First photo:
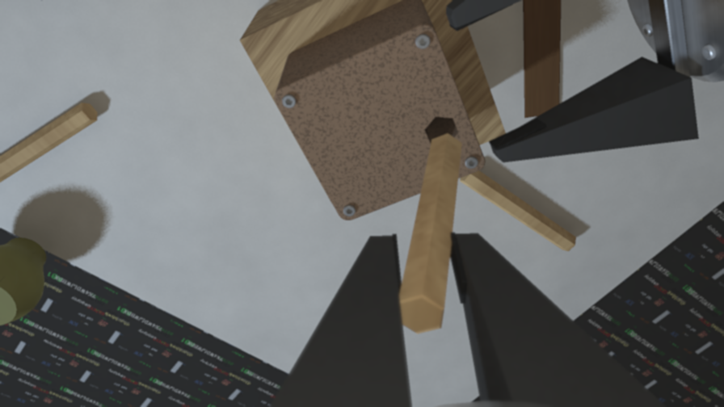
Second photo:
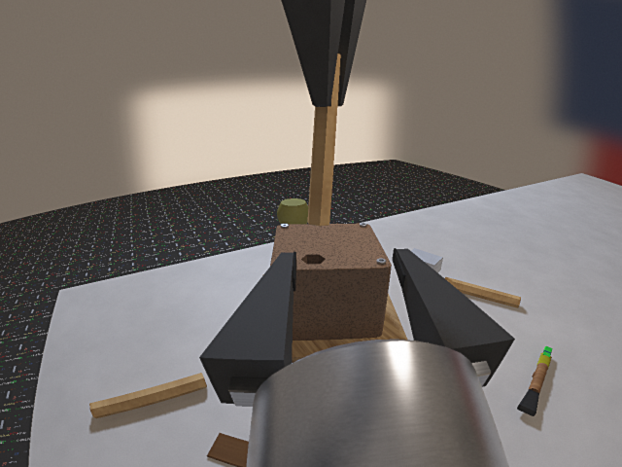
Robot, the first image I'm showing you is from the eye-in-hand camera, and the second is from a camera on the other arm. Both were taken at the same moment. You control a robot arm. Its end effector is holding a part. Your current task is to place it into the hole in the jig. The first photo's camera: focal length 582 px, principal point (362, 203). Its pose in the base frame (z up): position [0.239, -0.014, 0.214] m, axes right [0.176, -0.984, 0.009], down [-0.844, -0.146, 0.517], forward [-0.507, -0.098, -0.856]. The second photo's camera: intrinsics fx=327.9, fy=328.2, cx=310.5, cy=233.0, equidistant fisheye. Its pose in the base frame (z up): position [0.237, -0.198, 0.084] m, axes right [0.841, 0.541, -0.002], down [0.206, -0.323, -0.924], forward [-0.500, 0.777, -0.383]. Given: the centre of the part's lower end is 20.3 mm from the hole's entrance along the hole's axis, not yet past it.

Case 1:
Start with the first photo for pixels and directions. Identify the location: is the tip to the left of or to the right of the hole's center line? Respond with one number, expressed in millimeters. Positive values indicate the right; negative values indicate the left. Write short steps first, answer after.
Tip at (445, 148), hole at (441, 131)
Gap along the axis ≈ 20.3 mm
Pushed straight in, it lands at (439, 125)
Its miss has a component of 0.8 px to the left
Scale that way ≈ 2.58 px/mm
Offset = 0.8 / 2.58 = 0.3 mm
Answer: -0.3

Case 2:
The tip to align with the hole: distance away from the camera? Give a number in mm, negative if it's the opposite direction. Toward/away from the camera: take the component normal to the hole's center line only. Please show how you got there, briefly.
The first photo: tip at (445, 148), hole at (441, 131)
The second photo: tip at (318, 224), hole at (313, 259)
Let g be the gap along the axis, d the offset away from the first photo's camera, and s the offset to the right in the first photo
s ≈ -0.3 mm
In the first photo it looks 6.4 mm out along the axis: 0.43 g + 0.9 d = 6.4
In the second photo it looks 18.2 mm out along the axis: 0.89 g + 0.02 d - 0.45 s = 18.2
Solving: g = 20.4 mm, d = -2.6 mm
Answer: +2.6

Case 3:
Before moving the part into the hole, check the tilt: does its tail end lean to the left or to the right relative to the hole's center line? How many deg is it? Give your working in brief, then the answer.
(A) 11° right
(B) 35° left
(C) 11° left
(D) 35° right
Tip at (445, 148)
50 mm back along its center line: (434, 223)
If it were straight, that would be at (468, 223)
The difference has a component of 33.1 px to the left
At about 3.48 px/mm, that's 33.1 / 3.48 = 9.5 mm
Its tail end leans asin(9.5 / 50) = 11° that way, so its tip points to the right
Answer: C
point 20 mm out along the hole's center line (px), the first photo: (448, 153)
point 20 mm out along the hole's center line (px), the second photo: (313, 224)
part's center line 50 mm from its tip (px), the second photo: (324, 127)
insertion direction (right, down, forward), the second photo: [0.00, 0.92, 0.38]
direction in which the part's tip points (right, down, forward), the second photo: [-0.06, 0.98, 0.20]
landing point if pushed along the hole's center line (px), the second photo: (318, 258)
